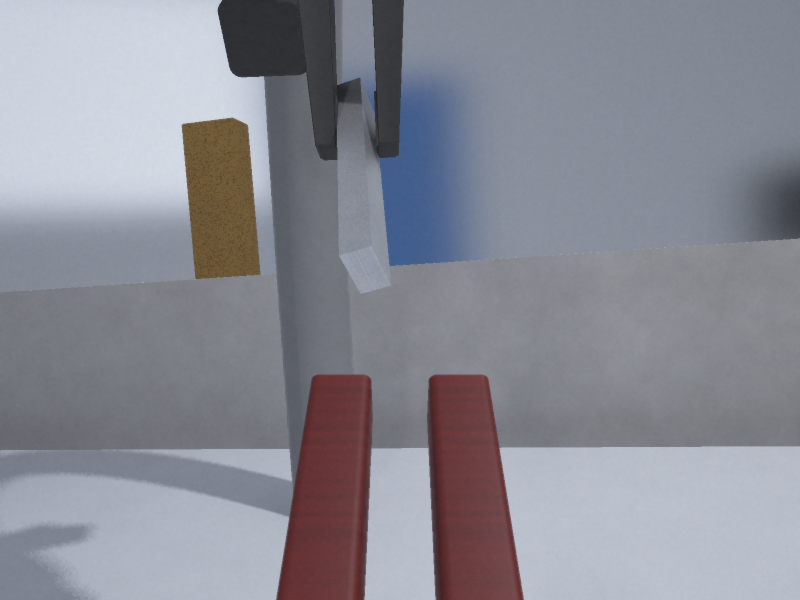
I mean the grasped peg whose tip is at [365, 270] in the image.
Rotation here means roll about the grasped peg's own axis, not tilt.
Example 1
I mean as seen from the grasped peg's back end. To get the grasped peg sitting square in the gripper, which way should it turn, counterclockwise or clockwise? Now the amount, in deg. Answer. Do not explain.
Counterclockwise, 17°
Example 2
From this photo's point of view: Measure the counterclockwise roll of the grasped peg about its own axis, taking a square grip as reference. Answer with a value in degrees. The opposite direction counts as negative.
17
